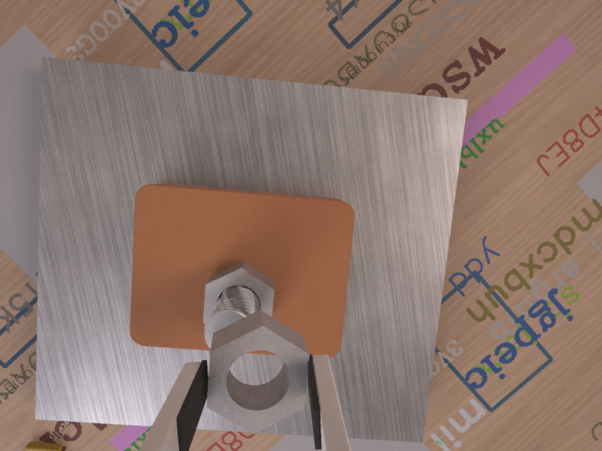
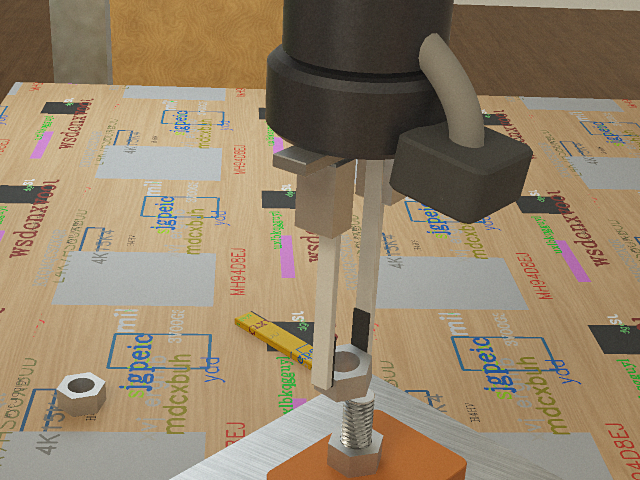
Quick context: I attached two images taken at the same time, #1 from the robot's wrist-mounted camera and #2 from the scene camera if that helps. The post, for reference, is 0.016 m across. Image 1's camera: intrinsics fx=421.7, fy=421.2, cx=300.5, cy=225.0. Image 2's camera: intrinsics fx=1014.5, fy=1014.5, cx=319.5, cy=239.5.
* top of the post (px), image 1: (228, 334)
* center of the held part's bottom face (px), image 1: (256, 358)
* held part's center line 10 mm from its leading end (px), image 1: (257, 374)
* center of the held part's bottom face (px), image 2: (343, 383)
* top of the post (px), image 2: (359, 394)
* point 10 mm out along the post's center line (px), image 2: (361, 377)
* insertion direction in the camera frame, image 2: [-0.05, 0.90, 0.44]
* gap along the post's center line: 8.8 mm
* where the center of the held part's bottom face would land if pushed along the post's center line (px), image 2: (342, 398)
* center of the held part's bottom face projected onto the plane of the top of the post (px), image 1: (258, 346)

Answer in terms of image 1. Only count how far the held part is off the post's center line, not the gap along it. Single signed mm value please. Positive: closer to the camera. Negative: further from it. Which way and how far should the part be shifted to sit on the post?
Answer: 1.8

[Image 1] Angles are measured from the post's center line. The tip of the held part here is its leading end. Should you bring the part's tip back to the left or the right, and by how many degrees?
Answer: The right, 6.0°

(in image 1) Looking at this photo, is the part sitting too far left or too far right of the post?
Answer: It's sitting too far right.

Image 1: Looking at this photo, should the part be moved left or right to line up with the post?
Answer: It should be moved left.

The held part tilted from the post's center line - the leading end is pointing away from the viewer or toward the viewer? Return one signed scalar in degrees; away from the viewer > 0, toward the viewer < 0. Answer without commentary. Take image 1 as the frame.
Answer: +1.7
